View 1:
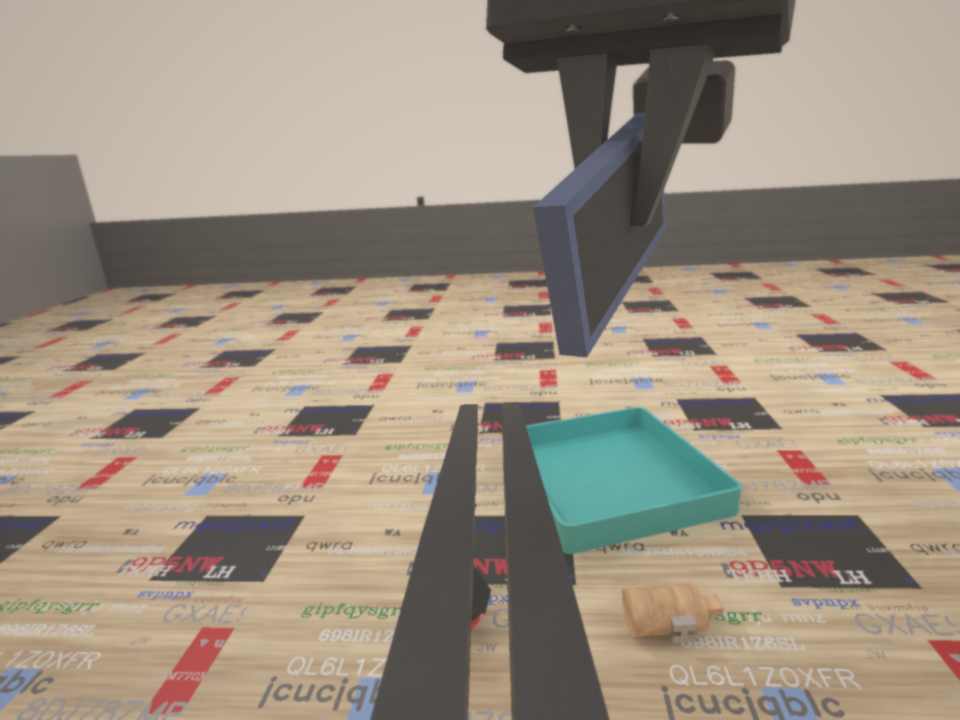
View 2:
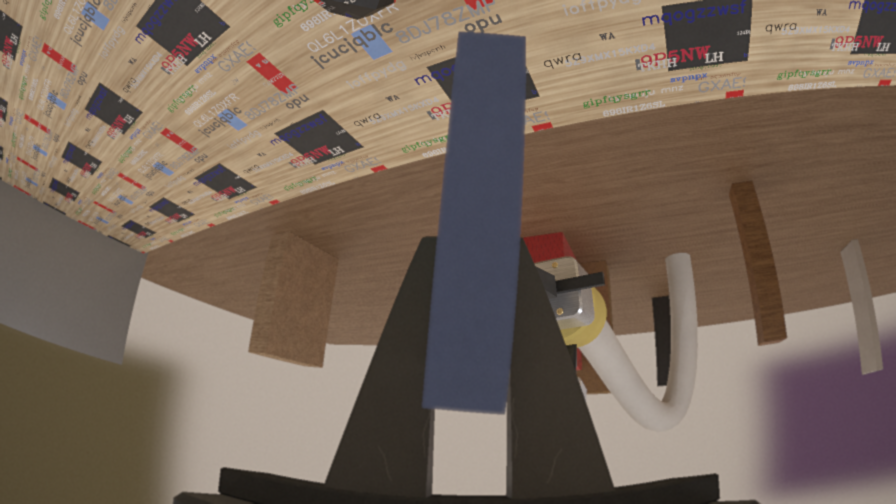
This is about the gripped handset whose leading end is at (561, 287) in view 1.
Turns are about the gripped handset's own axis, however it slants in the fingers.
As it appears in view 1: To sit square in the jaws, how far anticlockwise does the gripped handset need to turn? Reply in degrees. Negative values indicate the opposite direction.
-4

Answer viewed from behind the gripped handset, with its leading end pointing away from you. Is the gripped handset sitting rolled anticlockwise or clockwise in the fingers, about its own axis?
Clockwise

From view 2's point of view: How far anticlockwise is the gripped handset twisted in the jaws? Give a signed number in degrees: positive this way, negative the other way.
-4
